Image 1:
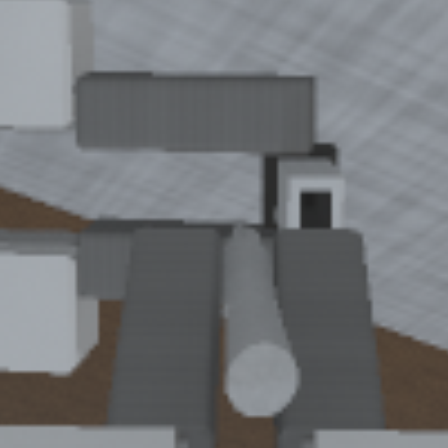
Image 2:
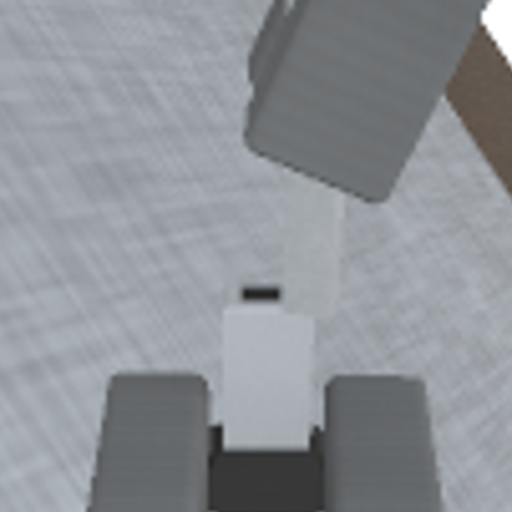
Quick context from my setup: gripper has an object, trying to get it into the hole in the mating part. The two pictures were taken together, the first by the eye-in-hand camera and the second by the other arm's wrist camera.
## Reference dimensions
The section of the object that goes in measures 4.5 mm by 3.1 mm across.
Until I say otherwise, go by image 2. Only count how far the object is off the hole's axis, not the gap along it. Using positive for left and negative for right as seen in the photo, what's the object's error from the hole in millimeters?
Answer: -4.0 mm
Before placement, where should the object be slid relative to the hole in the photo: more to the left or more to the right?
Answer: It should be slid more to the left.
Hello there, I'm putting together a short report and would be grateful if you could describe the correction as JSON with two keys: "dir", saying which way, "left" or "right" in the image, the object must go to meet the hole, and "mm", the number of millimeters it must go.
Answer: {"dir": "left", "mm": 4.0}
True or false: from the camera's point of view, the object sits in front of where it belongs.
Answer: True
